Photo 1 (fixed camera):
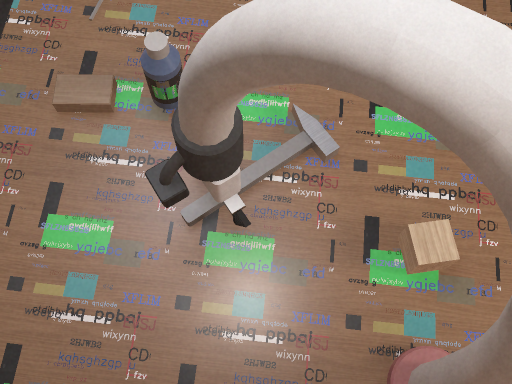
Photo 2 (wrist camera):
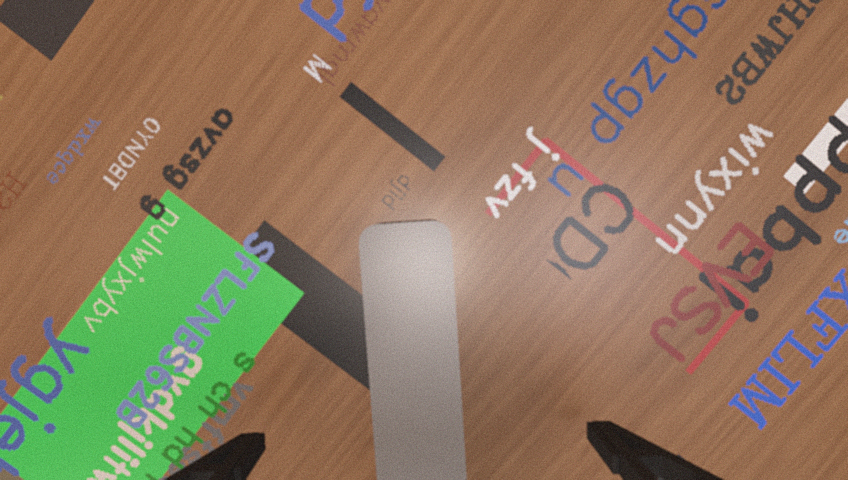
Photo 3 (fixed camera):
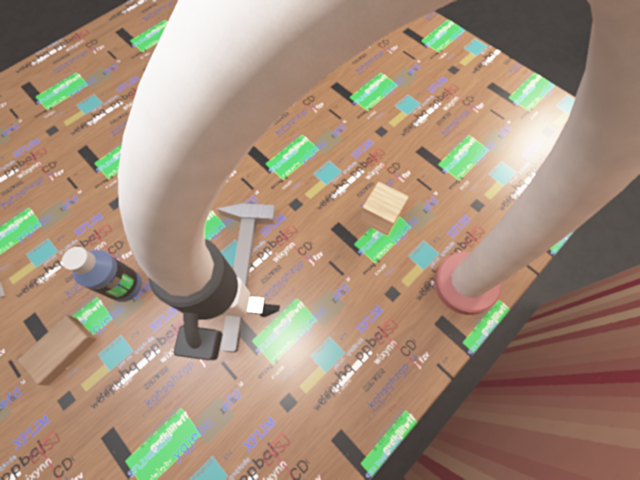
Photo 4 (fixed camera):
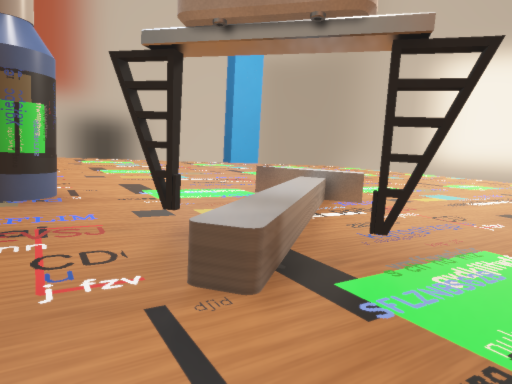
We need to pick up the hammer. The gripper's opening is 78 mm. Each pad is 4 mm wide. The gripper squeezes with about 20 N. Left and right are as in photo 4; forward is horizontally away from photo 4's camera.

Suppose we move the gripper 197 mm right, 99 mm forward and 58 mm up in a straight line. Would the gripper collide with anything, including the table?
No
